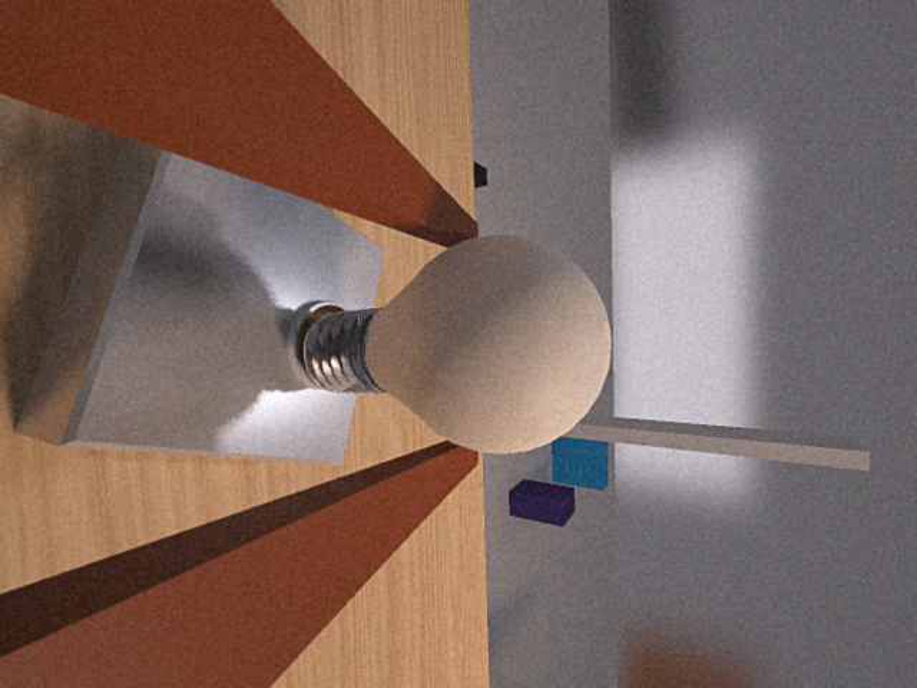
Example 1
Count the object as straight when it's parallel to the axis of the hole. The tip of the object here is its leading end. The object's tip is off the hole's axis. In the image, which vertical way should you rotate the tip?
Up

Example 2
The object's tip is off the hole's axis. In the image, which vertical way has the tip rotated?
Down

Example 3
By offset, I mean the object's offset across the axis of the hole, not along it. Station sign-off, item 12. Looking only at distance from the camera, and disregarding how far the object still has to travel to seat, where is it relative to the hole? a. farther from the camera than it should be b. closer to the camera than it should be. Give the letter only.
b

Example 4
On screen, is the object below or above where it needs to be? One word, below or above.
below

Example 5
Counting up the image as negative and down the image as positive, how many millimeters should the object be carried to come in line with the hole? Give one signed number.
-2 mm

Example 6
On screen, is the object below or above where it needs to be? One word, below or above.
below
